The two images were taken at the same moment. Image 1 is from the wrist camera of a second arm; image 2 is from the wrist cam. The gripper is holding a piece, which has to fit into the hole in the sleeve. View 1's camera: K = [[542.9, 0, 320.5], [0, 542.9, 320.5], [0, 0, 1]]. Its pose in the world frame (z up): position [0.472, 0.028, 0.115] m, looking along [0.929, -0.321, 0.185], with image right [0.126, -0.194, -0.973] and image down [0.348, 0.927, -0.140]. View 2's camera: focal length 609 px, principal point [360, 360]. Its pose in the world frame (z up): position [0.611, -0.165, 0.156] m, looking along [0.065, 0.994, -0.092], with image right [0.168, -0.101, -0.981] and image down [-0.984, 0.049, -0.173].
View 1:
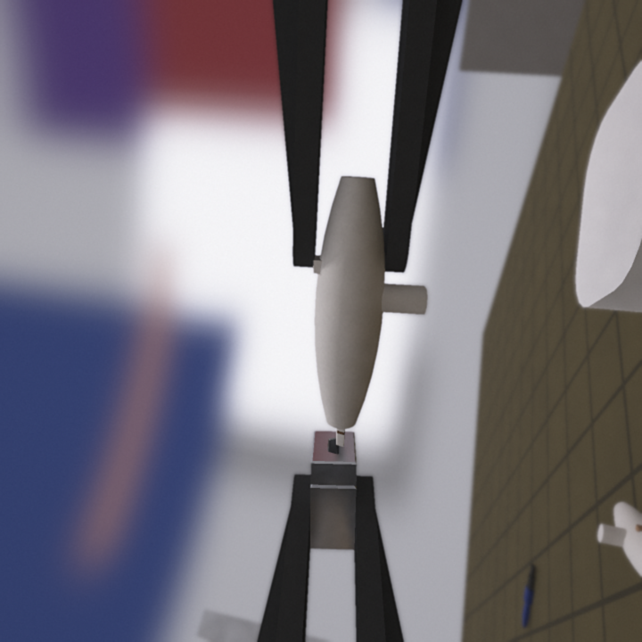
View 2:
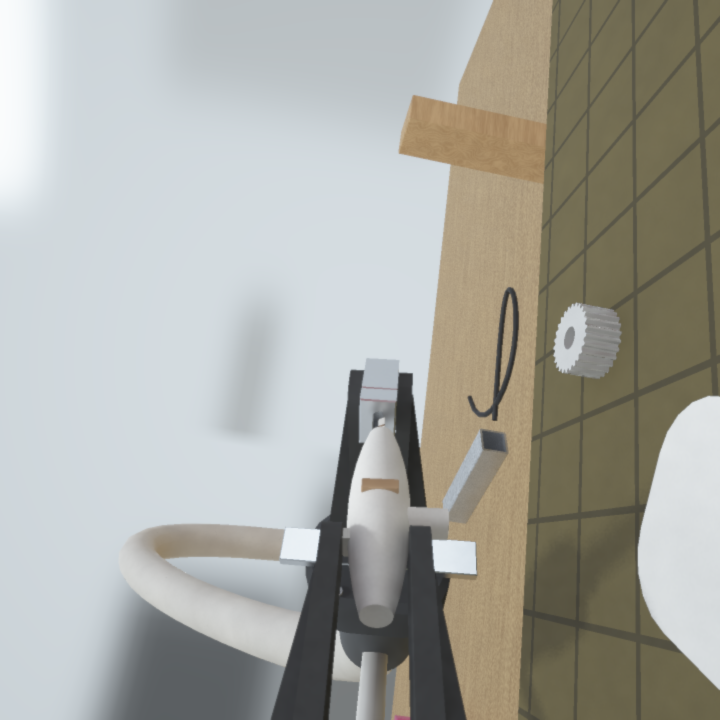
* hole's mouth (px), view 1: [334, 445]
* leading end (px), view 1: [339, 439]
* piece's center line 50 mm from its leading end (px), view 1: [354, 231]
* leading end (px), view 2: [381, 426]
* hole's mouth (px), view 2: [377, 422]
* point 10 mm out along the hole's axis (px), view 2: [374, 444]
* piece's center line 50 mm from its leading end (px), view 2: [377, 570]
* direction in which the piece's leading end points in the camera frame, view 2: [0.05, -0.55, 0.83]
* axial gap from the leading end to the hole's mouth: 1.7 mm
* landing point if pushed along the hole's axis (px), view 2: [382, 423]
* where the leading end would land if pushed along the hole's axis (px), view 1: [339, 445]

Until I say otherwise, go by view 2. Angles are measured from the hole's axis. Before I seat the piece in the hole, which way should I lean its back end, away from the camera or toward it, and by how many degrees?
Toward the camera, by 2 degrees.

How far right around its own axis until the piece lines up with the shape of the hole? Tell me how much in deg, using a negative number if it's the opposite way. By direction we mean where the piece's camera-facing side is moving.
0

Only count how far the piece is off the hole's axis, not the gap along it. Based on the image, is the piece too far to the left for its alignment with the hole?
No

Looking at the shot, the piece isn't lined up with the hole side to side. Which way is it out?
Right

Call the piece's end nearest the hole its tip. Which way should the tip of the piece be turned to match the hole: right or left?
Right

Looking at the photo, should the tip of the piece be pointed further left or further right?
It should be pointed further right.

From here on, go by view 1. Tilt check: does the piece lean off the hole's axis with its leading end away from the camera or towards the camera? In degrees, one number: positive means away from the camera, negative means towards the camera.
2

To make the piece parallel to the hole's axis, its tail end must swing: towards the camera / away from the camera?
away
